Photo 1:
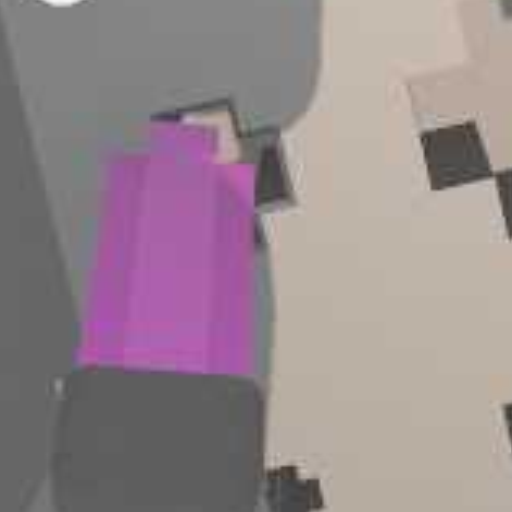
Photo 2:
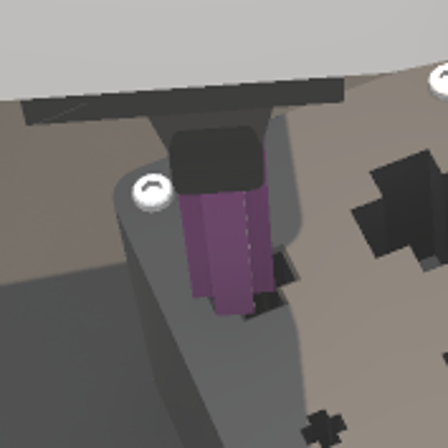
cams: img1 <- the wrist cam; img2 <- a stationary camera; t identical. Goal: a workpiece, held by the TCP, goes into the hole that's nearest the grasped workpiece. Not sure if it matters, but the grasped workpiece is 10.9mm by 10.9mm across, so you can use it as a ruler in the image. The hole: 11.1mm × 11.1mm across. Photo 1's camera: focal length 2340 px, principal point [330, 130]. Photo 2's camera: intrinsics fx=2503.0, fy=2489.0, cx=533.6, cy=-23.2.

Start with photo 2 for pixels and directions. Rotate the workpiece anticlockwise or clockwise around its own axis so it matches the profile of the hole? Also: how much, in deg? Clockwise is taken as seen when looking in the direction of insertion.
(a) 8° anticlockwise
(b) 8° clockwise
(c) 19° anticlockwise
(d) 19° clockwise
c

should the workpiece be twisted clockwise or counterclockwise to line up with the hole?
counterclockwise

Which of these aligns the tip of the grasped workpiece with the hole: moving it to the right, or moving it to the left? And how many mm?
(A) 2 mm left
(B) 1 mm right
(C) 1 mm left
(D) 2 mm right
D

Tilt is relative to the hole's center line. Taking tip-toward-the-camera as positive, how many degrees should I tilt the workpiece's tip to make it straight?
12 degrees

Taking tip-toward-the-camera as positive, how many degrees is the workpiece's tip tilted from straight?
-12 degrees
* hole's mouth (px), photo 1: [209, 183]
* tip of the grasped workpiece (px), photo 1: [180, 190]
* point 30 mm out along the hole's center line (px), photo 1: [184, 274]
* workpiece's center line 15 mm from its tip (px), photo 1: [172, 273]
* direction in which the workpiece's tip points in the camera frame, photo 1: [-0.03, -0.37, 0.93]
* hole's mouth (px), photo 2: [249, 278]
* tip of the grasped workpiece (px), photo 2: [232, 277]
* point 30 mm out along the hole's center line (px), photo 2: [227, 143]
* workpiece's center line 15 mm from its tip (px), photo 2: [228, 231]
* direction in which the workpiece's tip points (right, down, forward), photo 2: [-0.06, 0.50, 0.86]
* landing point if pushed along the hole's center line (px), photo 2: [233, 282]
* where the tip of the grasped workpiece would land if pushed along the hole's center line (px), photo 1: [181, 186]

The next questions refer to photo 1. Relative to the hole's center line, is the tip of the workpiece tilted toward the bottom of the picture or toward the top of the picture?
up

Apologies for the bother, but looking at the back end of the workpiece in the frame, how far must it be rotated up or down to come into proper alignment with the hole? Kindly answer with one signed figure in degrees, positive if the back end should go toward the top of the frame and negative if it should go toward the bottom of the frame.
+12°
